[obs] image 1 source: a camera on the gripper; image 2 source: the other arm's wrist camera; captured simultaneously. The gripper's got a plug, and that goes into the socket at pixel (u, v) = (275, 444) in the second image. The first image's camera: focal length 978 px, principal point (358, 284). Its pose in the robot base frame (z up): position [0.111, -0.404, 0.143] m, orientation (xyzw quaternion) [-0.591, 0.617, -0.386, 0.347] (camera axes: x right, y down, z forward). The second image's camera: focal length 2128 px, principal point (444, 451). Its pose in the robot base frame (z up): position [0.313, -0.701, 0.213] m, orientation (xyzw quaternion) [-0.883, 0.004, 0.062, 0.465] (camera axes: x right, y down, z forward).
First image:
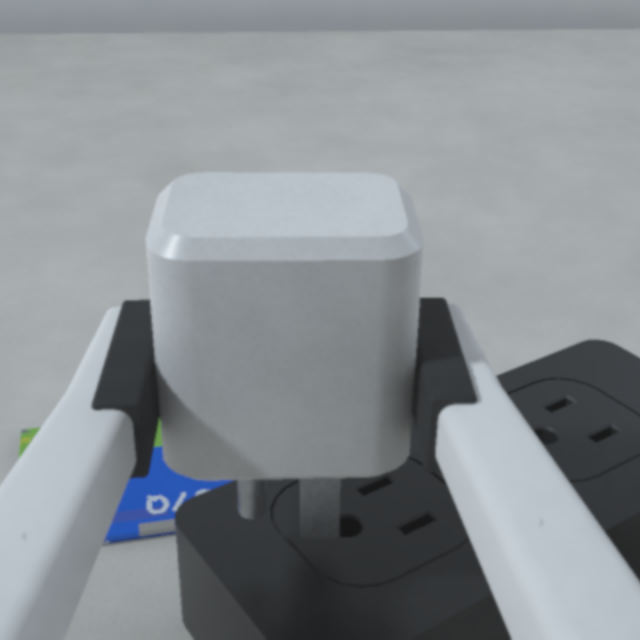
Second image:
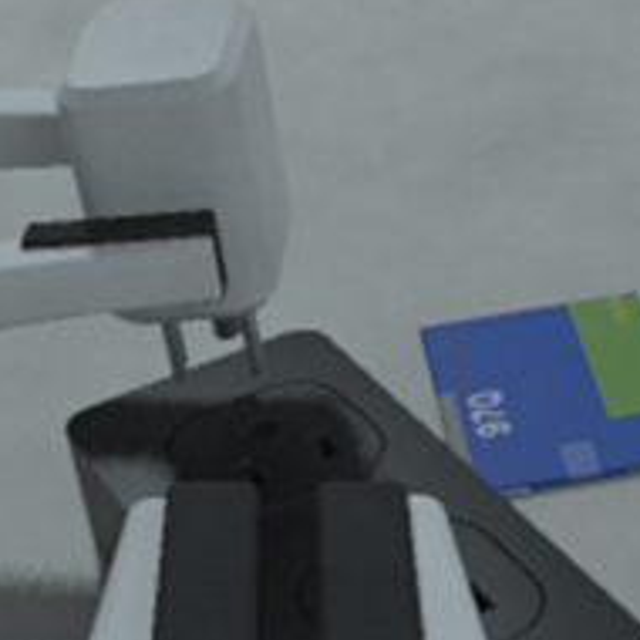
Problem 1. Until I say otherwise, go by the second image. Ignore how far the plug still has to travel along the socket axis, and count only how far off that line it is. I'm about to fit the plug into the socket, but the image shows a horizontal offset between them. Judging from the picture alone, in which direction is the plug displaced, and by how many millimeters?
Left, 5.4 mm.
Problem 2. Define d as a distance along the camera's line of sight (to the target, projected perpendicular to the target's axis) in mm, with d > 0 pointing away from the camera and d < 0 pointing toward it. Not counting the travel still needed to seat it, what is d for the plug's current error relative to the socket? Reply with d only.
17.1
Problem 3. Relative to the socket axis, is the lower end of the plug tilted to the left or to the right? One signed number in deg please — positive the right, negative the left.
1
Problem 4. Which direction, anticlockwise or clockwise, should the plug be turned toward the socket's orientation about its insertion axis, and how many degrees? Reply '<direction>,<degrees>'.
anticlockwise,32
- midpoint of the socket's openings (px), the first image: (373, 513)
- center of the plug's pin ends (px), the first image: (287, 511)
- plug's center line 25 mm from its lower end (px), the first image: (287, 387)
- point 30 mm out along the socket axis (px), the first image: (379, 373)
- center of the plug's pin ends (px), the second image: (223, 352)
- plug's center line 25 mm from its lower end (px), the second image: (194, 220)
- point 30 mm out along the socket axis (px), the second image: (244, 284)
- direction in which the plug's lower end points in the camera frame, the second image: [0.13, 0.82, 0.56]
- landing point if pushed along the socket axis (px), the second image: (232, 396)
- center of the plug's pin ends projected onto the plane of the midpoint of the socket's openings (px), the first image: (288, 550)
